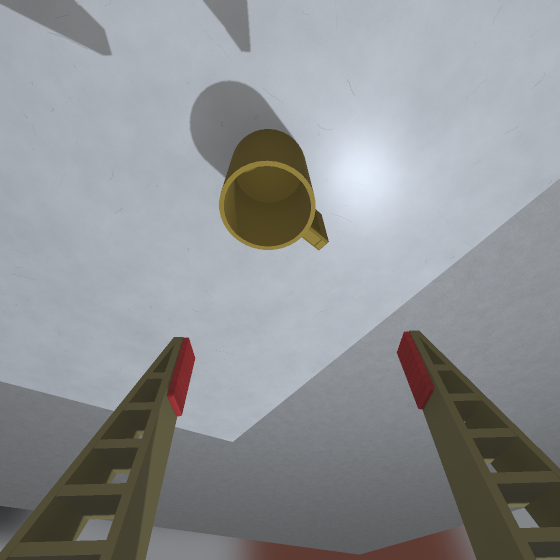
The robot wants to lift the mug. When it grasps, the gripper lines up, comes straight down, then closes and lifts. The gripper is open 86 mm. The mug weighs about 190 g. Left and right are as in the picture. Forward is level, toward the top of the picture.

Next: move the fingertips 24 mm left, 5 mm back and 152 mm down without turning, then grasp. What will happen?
A finger hits the mug on the way in.

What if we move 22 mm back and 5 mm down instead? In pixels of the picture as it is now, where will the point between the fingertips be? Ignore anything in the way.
(293, 366)

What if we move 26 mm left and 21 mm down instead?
(237, 309)

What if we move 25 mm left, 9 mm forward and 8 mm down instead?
(235, 316)

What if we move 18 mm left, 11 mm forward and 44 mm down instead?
(255, 261)
